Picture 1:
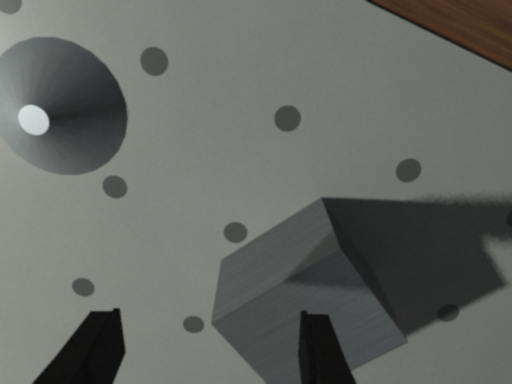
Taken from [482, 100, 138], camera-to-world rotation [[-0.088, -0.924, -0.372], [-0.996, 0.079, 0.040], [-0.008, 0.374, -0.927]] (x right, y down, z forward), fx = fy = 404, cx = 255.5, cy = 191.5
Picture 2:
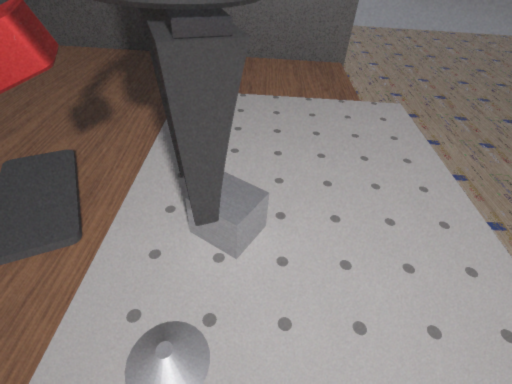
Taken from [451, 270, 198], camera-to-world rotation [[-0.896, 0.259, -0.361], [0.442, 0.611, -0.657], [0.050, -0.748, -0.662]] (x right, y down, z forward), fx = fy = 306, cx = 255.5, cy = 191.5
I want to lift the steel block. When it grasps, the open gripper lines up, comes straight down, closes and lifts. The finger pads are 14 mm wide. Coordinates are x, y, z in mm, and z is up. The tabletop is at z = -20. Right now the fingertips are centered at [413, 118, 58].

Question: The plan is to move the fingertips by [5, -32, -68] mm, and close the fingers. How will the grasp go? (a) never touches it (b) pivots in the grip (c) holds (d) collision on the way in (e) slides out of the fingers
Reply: e

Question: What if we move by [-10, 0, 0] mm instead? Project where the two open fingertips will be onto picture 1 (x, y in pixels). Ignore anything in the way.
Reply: [131, 361] and [301, 363]
